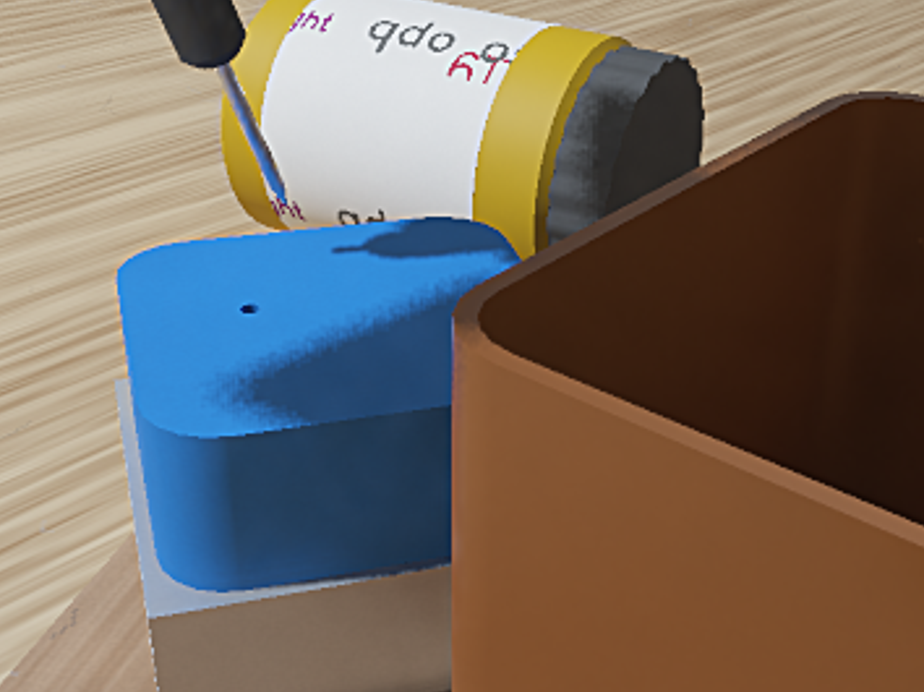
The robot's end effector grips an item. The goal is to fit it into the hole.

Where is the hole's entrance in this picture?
(250, 309)

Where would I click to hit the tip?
(286, 205)

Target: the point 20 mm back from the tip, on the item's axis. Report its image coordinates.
(231, 86)

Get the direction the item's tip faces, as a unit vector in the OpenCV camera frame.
[0.28, 0.78, 0.56]

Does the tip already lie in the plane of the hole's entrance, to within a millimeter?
No

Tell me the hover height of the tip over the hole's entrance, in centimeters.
0.82

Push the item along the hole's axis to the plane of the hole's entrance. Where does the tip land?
(289, 254)

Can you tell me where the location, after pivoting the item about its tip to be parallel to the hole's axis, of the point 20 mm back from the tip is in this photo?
(278, 77)

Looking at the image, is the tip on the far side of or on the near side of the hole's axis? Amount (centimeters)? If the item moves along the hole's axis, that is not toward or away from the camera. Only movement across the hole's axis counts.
1.72 cm to the far side

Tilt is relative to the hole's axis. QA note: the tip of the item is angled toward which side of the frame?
Right

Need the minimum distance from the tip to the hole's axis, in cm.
1.83
